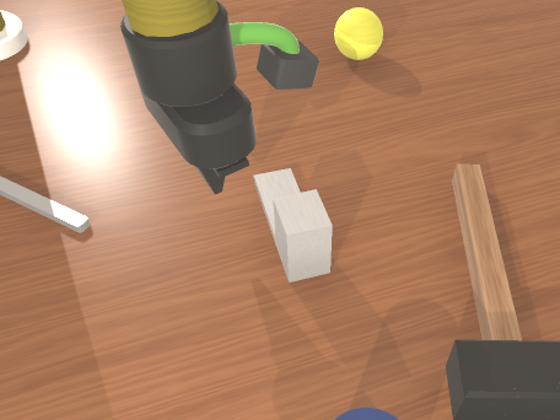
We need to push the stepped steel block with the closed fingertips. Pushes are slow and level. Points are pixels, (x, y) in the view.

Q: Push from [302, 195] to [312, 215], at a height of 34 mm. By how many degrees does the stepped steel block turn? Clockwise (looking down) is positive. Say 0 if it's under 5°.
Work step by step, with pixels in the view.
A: In the view, it goes mostly down.
The center of mass is at [297, 227]. Projected to the push's height, it's at [297, 218].
The push's line passes right of the center of mass.
Pushing down, right of the center of mass, turns it clockwise.
Answer: 11
